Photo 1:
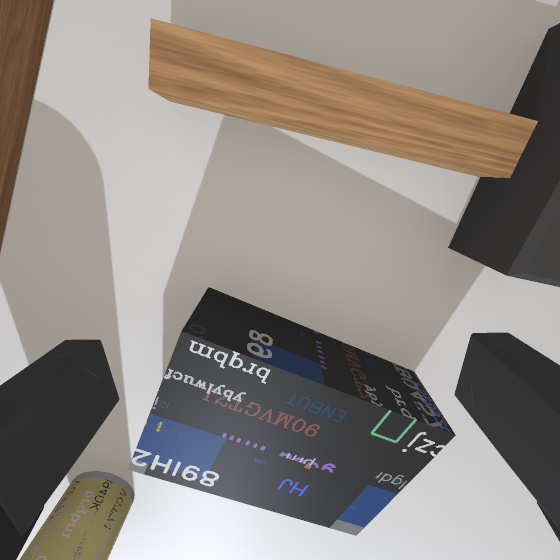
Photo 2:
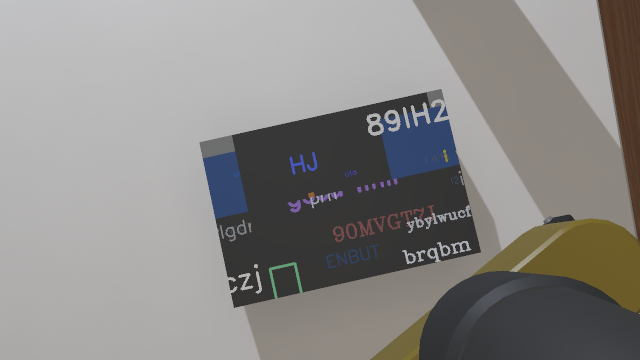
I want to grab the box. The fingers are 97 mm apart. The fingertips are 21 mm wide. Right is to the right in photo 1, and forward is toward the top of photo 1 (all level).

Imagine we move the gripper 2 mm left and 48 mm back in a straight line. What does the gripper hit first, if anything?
Nothing
